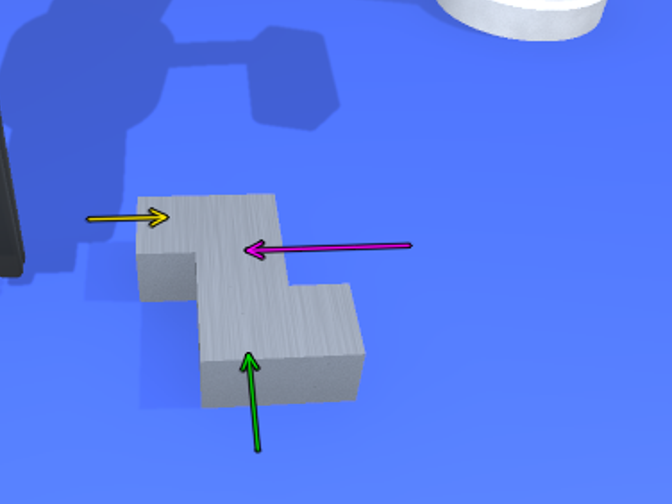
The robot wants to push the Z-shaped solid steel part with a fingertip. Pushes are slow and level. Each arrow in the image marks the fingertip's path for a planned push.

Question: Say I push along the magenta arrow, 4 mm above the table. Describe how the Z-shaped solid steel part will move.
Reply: It slides, and turns counterclockwise by about 15° (seen from above).
